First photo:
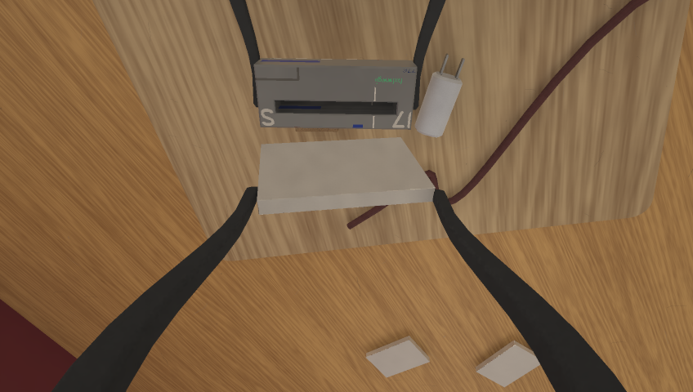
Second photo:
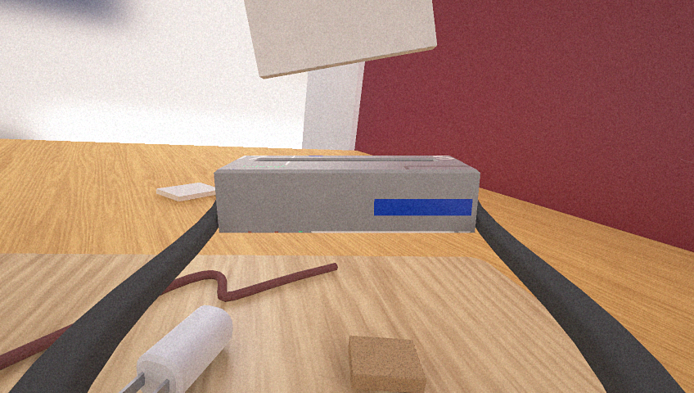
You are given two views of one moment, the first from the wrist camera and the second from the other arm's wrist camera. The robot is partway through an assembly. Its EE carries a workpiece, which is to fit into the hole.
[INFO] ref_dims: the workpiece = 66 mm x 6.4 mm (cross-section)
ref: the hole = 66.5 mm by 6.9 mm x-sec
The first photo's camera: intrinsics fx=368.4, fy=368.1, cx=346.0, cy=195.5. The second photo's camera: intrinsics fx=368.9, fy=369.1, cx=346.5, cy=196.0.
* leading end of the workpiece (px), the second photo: (347, 63)
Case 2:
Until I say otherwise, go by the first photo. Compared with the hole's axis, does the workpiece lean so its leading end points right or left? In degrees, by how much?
10 degrees left
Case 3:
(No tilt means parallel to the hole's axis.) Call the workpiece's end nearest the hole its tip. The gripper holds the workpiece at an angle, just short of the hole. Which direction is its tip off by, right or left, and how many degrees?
Left, 10 degrees
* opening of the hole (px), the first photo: (335, 108)
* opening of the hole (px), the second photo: (346, 159)
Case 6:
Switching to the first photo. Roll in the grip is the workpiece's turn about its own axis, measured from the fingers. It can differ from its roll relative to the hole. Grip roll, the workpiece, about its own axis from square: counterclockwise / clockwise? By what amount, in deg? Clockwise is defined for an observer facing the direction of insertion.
0 degrees
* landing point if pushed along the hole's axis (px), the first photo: (335, 122)
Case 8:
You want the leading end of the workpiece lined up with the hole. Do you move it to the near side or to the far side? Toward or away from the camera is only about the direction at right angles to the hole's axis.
near side
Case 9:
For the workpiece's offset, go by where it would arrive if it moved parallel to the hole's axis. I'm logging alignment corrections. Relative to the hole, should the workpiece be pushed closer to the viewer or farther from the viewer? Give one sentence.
It should be pushed closer to the viewer.
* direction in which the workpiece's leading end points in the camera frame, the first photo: [-0.16, -0.54, 0.82]
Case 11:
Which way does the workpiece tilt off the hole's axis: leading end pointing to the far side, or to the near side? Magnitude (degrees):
3 degrees to the near side
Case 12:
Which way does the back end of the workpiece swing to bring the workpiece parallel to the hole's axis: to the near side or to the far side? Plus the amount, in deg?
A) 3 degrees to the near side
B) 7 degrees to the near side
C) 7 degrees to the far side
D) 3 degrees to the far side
A
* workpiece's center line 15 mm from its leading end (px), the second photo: (340, 20)
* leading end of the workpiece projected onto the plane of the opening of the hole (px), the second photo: (347, 156)
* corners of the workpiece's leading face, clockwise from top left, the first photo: (261, 143), (400, 137), (399, 149), (262, 156)
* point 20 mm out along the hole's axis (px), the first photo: (334, 119)
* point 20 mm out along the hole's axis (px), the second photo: (346, 104)
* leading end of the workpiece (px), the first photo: (332, 146)
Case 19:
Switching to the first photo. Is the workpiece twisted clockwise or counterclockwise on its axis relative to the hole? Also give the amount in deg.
0 degrees
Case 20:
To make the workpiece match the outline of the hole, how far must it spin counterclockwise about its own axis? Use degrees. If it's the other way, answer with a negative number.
0
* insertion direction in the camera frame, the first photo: [0.01, -0.49, 0.87]
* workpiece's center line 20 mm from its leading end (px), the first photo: (338, 166)
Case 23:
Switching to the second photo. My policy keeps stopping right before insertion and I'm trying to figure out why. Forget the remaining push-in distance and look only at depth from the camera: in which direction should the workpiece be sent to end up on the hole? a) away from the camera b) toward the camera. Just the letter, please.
b
